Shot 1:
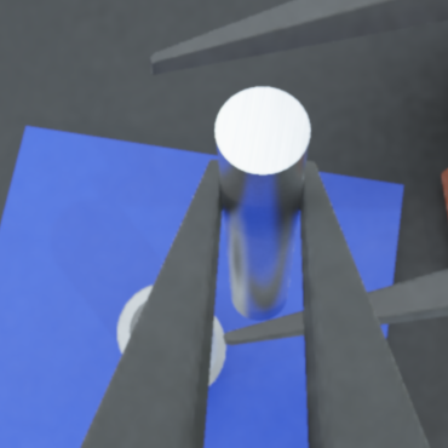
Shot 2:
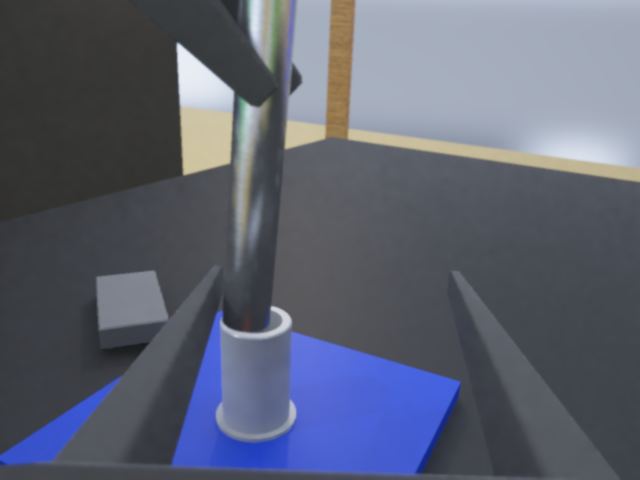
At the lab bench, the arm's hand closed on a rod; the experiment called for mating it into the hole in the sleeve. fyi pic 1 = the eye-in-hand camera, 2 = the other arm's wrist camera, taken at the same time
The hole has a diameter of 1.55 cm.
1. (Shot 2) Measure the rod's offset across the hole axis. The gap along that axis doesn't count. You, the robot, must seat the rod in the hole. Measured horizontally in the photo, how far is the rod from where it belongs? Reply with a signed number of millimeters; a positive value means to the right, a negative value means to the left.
-2.7 mm
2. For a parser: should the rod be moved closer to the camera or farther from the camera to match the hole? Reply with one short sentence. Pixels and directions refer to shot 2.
It should be moved farther from the camera.
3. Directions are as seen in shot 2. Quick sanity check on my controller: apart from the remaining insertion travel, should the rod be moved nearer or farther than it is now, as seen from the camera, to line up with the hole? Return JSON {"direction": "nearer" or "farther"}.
{"direction": "farther"}
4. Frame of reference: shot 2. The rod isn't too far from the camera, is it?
No, it isn't.
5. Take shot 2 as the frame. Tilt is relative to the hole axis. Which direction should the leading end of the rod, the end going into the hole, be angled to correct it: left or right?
right
